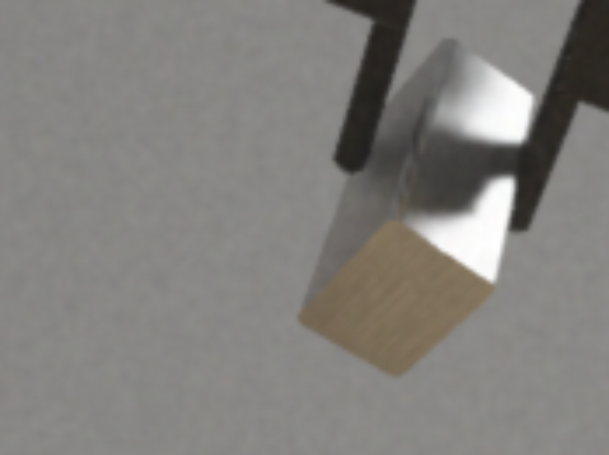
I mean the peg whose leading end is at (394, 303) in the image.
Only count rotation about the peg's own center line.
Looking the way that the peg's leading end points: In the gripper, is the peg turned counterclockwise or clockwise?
counterclockwise

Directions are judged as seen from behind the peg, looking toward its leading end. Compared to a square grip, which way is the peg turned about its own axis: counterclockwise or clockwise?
counterclockwise

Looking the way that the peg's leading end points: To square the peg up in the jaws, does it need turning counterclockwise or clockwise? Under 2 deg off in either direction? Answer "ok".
clockwise
